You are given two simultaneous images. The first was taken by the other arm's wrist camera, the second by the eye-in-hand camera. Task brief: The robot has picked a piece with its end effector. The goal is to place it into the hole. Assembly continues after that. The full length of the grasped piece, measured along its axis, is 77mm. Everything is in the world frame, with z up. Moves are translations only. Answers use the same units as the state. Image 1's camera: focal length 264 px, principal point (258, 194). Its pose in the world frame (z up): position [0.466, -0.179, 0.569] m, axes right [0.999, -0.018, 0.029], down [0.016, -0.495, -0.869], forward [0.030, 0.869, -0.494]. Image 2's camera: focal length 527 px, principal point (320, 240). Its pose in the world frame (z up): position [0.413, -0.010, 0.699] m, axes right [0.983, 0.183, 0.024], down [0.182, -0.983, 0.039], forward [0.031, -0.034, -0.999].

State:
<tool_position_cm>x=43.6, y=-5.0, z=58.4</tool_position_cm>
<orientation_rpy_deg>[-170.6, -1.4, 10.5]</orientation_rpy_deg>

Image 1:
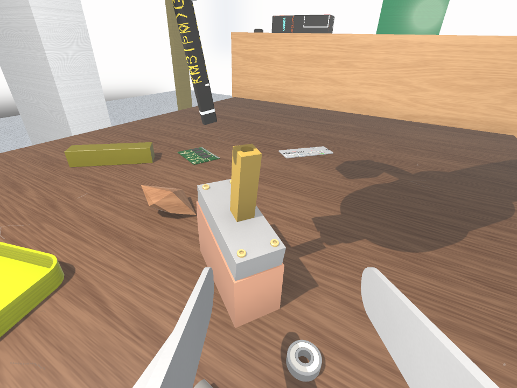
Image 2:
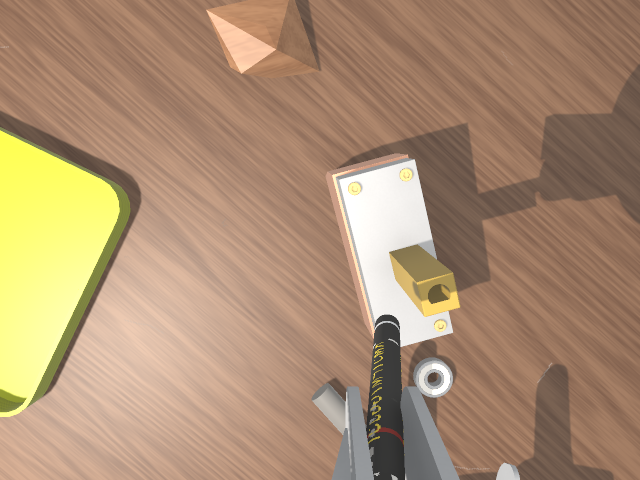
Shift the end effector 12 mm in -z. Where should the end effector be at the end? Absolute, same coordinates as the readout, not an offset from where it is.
x=43.6, y=-5.0, z=57.2
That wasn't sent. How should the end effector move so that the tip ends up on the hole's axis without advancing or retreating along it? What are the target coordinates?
x=45.7, y=-4.2, z=58.4
